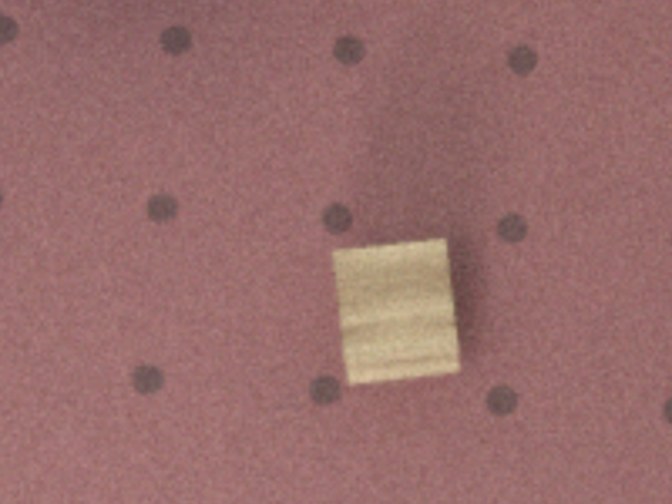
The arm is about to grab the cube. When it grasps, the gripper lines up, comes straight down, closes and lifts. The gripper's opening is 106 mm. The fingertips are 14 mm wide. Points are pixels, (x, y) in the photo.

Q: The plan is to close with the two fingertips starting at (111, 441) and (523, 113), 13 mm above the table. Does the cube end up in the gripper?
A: No.
